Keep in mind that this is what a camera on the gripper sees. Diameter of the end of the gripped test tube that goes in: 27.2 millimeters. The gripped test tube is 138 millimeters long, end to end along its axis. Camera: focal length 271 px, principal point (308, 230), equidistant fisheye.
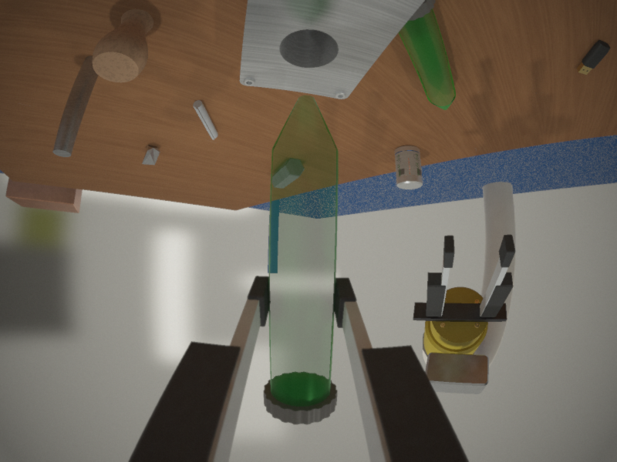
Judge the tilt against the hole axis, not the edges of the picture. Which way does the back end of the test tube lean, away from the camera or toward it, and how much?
Away from the camera, 6.8 degrees.
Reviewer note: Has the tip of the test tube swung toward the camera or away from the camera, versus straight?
The tip has swung 6.8° toward the camera.
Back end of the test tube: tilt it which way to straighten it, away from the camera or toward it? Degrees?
Toward the camera, 6.8°
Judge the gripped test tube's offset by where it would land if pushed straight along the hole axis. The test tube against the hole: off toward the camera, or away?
away
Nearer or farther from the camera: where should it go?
nearer
